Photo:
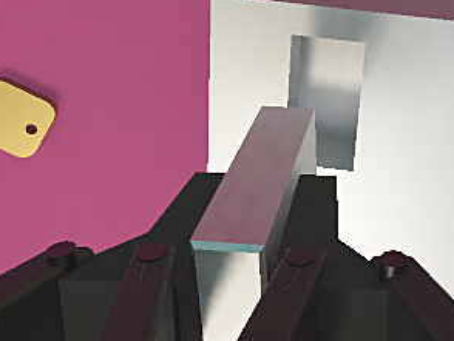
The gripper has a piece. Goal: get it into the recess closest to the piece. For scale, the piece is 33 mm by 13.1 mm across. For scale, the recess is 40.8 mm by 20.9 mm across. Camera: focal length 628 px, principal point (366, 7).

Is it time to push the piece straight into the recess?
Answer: Not yet. Swing the piece's rear end 3° toward the viewer, pivoting on its tip. Turn it 5° clockwise, as seen from its rear end. Shift the piece 2.8 mm to the right and 5.9 mm toward the viewer. Then slide it straight in.
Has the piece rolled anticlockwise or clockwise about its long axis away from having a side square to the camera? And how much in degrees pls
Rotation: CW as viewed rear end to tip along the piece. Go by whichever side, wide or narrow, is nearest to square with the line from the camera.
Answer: anticlockwise, 20°
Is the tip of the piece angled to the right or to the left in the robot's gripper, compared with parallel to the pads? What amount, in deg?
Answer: right, 3°
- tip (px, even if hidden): (291, 163)
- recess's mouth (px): (323, 105)
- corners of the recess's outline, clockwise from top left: (291, 34), (365, 42), (353, 171), (283, 163)
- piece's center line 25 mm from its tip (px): (267, 228)
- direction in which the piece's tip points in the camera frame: [0.09, -0.33, 0.94]
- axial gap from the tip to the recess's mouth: 24.7 mm
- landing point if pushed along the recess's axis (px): (307, 119)
